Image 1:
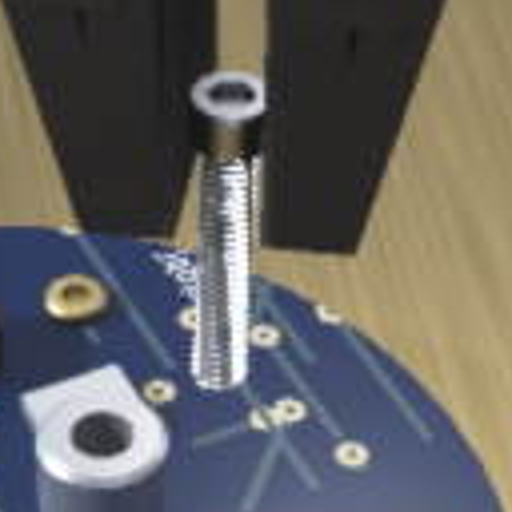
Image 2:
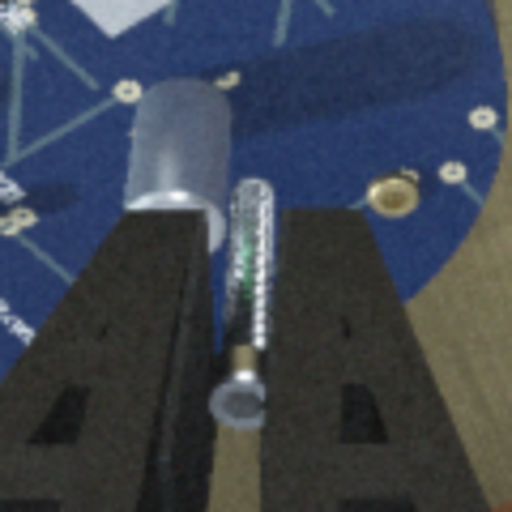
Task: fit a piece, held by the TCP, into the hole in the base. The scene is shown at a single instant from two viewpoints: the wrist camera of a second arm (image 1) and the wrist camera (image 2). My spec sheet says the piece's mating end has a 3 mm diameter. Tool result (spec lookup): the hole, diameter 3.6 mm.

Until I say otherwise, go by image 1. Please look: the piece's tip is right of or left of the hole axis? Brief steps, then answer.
Tip at [219, 375], hole at [102, 434]
Gap along the axis ≈ 1.1 mm
Pushed straight in, it lands at [219, 388]
Its miss has a component of 116.4 px right
Scale that way ≈ 17.86 px/mm
Offset = 116.4 / 17.86 = 6.5 mm
So: Right

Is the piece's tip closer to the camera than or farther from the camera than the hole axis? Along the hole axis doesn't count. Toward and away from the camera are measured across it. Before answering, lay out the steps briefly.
Image 1: tip at [219, 375], hole at [102, 434]
Image 2: tip at [253, 193], hole at [173, 232]
Let g be the gap along the axis, d the offset away from image 1's camera, and s the offset to the right in image 1
s ≈ 6.5 mm
In image 1 it looks 3.3 mm out along the axis: 0.69 g + 0.73 d - 0.03 s = 3.3
In image 2 it looks -3.0 mm out along the axis: 0.71 g - 0.68 d - 0.2 s = -3.0
Solving: g = 1.1 mm, d = 3.7 mm
So: Farther

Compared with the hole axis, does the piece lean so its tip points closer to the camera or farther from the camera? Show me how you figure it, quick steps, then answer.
If it were straight, the piece would be seen about 45° from end-on
It's seen about 48° from end-on
Its back end leans 48 - 45 = 3° farther from the camera, so its tip points closer to the camera
So: Closer
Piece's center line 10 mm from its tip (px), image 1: [225, 236]
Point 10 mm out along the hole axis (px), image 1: [100, 304]
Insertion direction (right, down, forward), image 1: [-0.03, 0.65, 0.76]
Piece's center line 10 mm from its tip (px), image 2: [248, 295]
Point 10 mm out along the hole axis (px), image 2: [163, 341]
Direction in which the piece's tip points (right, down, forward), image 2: [-0.03, -0.51, 0.86]
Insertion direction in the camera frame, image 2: [-0.04, -0.57, 0.82]
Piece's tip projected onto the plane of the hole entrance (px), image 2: [253, 182]
